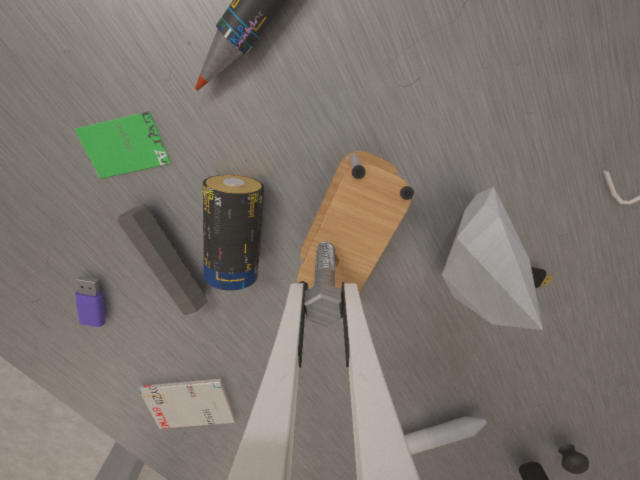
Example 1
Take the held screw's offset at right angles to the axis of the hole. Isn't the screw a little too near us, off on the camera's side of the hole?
Yes
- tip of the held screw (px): [325, 248]
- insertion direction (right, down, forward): [0.00, -0.45, 0.89]
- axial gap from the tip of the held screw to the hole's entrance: 3 mm
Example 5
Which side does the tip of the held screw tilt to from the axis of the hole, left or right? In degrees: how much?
right, 1°
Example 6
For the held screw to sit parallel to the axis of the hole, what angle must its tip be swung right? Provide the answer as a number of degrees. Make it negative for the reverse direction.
-1
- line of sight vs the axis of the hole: 30°
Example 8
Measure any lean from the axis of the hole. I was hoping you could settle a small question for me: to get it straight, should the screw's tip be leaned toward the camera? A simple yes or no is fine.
No
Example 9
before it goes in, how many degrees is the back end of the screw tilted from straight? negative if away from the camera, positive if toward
-3°
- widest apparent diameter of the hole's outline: 18 px
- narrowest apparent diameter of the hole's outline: 16 px
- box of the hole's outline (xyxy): [320, 253, 339, 269]
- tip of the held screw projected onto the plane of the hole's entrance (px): [325, 246]
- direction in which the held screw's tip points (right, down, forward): [0.02, -0.50, 0.87]
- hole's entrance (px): [329, 261]
